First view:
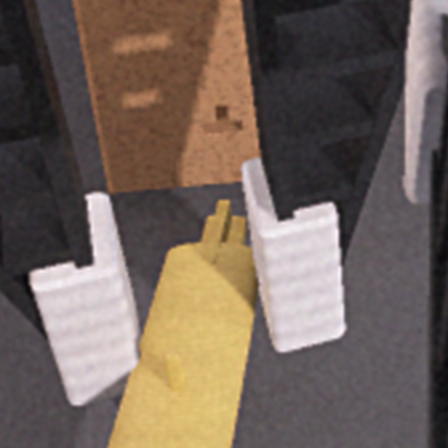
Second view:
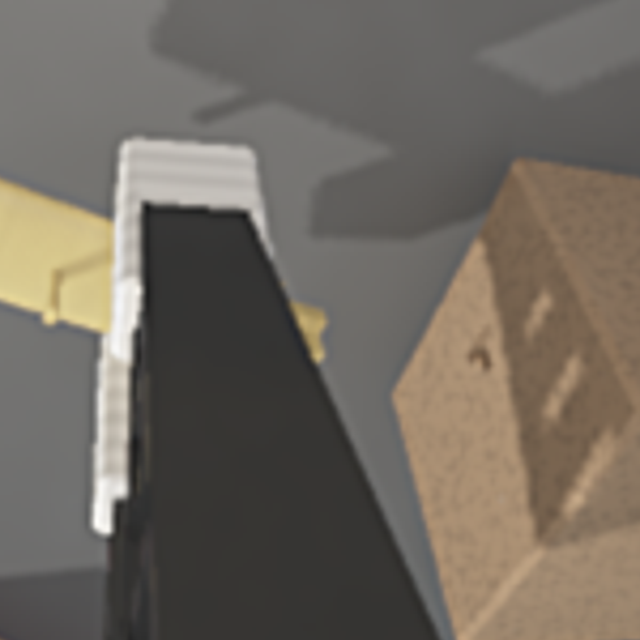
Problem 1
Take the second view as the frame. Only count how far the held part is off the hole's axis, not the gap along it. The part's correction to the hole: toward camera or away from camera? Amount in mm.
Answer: Away from camera, 0.6 mm.
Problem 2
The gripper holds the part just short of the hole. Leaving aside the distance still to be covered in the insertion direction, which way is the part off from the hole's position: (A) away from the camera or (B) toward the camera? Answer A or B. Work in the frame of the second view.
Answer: B
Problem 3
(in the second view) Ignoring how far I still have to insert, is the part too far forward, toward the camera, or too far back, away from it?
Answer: It's too far forward.
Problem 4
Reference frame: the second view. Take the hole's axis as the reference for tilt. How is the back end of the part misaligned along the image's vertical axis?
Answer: Tilted up
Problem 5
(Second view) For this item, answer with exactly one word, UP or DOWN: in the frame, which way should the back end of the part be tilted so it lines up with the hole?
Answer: DOWN
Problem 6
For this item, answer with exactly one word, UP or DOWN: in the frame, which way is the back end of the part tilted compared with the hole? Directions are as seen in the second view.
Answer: UP
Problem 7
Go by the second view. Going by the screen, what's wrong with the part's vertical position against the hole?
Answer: It's low
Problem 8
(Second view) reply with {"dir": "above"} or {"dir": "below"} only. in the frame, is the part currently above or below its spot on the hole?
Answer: {"dir": "below"}
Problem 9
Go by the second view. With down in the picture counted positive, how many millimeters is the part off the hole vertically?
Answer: 0.9 mm
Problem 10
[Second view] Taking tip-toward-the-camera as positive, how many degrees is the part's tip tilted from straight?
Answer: -8 degrees
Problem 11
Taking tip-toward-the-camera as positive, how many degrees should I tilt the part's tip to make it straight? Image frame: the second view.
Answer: 8 degrees
